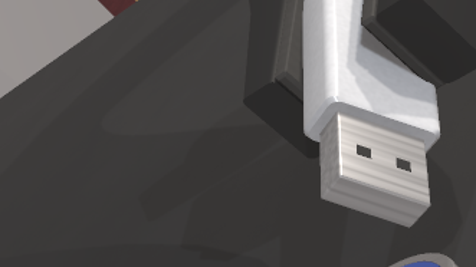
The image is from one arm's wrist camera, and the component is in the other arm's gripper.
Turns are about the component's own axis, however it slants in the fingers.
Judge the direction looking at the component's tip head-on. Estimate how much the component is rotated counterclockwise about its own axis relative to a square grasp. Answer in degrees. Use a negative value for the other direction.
21
